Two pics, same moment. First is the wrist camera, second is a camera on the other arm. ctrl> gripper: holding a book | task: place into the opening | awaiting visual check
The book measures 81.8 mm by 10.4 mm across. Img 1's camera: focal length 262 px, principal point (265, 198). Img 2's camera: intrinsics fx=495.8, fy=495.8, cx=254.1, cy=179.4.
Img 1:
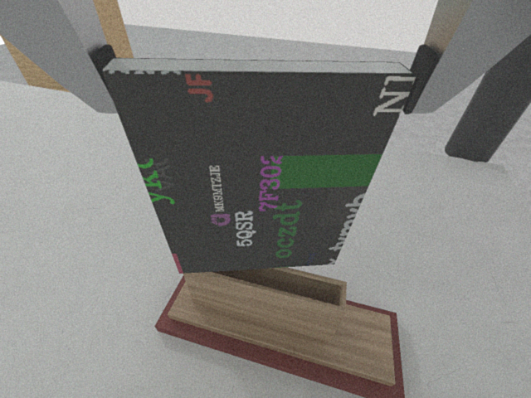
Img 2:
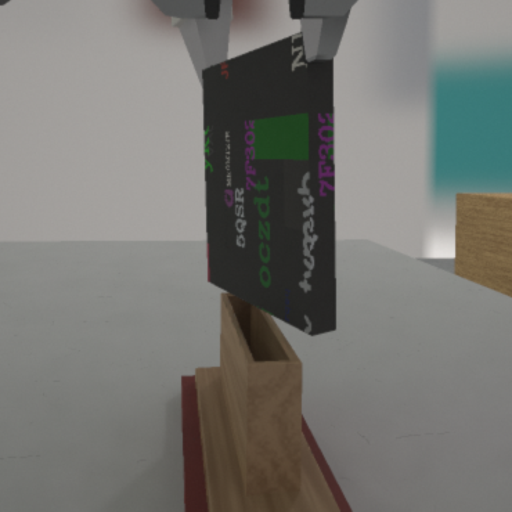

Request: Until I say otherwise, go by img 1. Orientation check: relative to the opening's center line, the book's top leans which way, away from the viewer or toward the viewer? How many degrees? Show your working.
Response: If it were straight, the book would be seen about 34° from end-on
It's seen about 31° from end-on
Its top leans 34 - 31 = 3° toward the viewer, so its lower end points away from the viewer
Final answer: 3 deg toward
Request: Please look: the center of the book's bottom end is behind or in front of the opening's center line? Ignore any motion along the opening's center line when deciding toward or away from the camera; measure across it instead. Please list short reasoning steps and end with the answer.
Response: Img 1: lower end at (258, 260), opening at (263, 274)
Img 2: lower end at (261, 302), opening at (252, 319)
Let g be the gap along the axis, d the offset away from img 1's camera, and s the offset to the right in img 1
s ≈ -2.7 mm
In img 1 it looks 7.2 mm out along the axis: 0.52 g + 0.86 d + 0.02 s = 7.2
In img 2 it looks 6.8 mm out along the axis: 0.96 g + 0.12 d - 0.27 s = 6.8
Solving: g = 5.7 mm, d = 5.0 mm
Final answer: Behind
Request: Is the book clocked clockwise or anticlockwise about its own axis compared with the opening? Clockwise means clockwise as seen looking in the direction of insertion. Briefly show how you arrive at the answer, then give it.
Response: Across its lower end, its midline runs from (181, 265) to (331, 256)
Matched to the opening, that would run from (189, 242) to (333, 280)
So it's rolled about 21° anticlockwise
Final answer: Anticlockwise
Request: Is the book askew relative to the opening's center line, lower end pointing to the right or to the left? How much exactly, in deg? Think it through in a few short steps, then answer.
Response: Lower end at (258, 260)
50 mm back along its center line: (261, 194)
If it were straight, that would be at (258, 190)
The difference has a component of 2.4 px to the right
At about 2.45 px/mm, that's 2.4 / 2.45 = 1.0 mm
Its top leans asin(1.0 / 50) = 1° that way, so its lower end points to the left
Final answer: 1 deg left
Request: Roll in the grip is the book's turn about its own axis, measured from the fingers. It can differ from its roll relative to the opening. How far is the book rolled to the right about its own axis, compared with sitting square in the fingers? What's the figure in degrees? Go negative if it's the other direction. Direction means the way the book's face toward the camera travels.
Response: +5
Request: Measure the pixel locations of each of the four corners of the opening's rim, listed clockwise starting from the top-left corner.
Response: (197, 249), (341, 284), (340, 305), (188, 265)
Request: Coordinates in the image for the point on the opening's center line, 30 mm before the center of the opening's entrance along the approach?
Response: (264, 240)
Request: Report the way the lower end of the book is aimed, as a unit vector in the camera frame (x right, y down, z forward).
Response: [-0.04, 0.70, 0.71]
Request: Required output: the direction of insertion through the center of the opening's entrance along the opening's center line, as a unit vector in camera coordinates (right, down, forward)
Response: [-0.02, 0.74, 0.68]
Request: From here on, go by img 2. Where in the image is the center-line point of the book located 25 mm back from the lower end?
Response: (260, 241)
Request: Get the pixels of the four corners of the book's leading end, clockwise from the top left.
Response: (209, 282), (226, 279), (334, 330), (312, 336)
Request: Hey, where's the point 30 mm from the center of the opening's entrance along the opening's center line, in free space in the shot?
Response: (253, 244)
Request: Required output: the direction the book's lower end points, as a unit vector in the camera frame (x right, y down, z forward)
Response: [0.02, 1.00, 0.06]
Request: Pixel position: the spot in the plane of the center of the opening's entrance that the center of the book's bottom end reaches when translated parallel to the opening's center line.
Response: (261, 316)
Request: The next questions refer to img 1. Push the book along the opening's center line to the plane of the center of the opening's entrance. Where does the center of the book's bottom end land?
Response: (258, 266)
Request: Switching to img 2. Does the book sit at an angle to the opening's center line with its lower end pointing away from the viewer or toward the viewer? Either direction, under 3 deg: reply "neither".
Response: neither
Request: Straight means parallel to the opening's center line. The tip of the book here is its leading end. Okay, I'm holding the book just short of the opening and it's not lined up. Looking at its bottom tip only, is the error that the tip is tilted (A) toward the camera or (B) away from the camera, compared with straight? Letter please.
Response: B
